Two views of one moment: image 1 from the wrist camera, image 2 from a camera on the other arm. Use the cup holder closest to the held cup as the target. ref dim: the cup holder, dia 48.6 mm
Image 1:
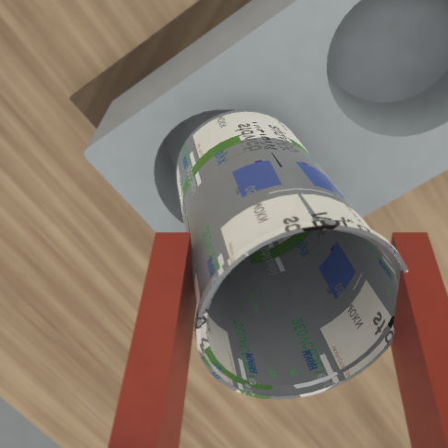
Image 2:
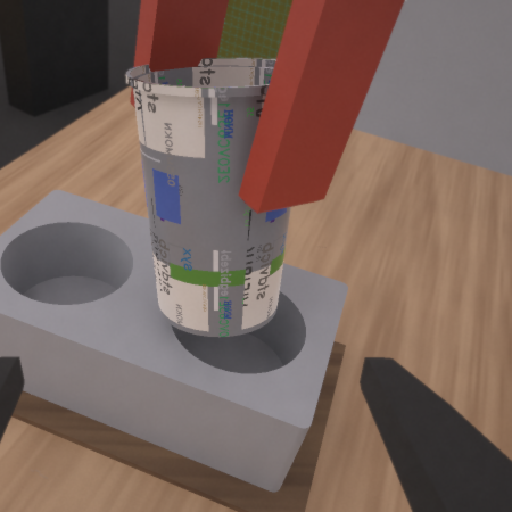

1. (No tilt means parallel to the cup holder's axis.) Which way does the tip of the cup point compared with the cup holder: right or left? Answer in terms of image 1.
Left
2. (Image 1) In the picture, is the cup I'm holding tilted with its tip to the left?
Yes
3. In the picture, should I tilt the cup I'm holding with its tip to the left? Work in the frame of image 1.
No
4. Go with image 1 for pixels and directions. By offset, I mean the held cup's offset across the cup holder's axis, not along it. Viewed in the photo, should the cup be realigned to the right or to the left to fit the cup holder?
Left
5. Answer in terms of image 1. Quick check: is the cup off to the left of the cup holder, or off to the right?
It's off to the right.
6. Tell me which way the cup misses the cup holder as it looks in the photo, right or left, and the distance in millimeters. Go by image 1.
Right, 3.8 millimeters
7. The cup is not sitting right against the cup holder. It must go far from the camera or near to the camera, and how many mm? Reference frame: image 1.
Far from the camera, by 7.6 mm.
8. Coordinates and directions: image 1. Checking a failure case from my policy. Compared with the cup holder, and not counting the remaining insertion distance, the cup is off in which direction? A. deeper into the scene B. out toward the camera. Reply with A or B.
B
